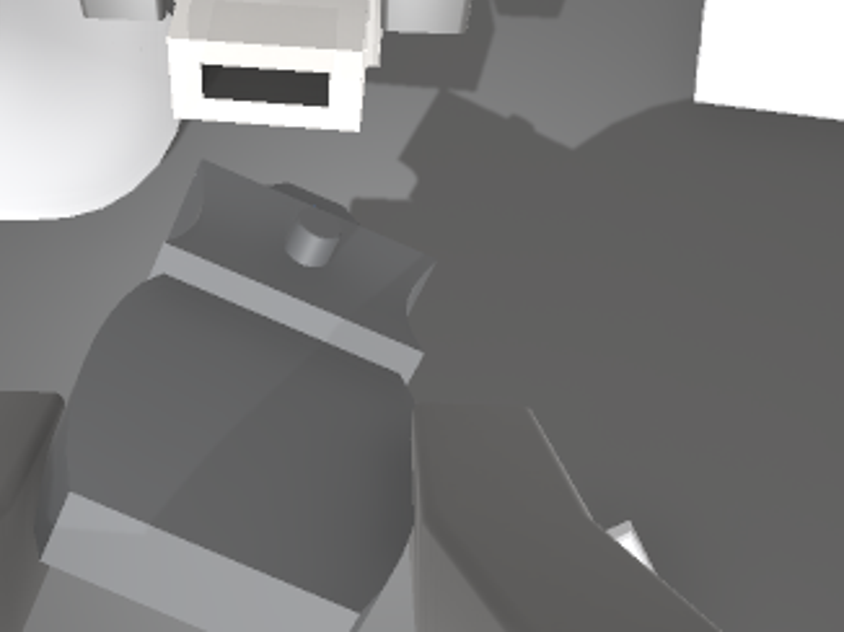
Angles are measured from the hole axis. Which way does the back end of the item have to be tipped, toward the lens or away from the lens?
Away from the lens
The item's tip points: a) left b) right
b
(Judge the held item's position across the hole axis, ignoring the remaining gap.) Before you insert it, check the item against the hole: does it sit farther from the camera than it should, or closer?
Closer
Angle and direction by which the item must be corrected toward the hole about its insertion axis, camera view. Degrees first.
19° counterclockwise
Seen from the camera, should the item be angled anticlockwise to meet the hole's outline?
Yes
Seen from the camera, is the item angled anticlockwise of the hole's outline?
No
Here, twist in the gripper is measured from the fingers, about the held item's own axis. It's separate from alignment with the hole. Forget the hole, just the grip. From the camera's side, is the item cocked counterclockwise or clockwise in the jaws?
clockwise
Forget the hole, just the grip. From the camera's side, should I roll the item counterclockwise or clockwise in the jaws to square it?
counterclockwise
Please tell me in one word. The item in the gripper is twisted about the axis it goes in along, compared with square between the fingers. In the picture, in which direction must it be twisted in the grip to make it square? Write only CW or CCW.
CCW
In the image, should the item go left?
Yes
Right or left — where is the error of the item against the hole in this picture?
Right
